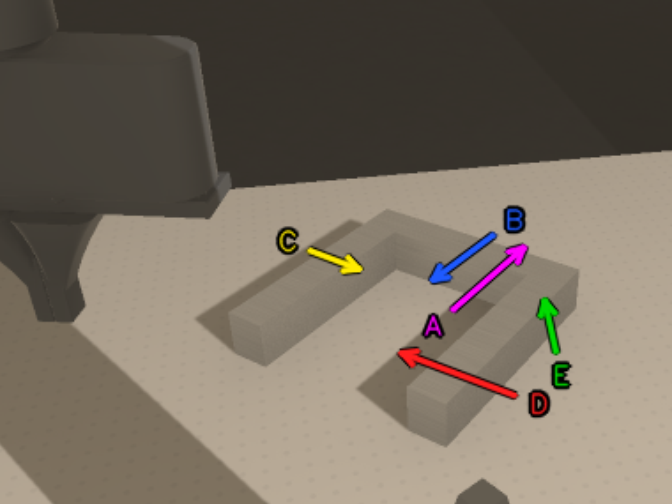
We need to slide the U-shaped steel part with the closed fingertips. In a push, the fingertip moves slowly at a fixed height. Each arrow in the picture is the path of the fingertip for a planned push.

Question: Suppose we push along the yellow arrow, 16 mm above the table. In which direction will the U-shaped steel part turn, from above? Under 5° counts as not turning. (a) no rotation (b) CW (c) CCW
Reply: a
